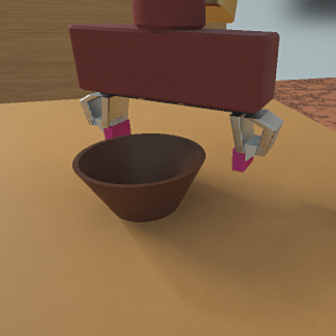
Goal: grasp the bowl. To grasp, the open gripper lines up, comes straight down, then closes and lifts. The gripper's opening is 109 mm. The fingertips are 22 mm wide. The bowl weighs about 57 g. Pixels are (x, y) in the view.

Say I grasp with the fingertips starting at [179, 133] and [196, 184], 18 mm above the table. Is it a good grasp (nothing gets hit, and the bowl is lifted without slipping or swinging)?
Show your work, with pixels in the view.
Way in: a finger hits the bowl at [202, 163].
Answer: No.
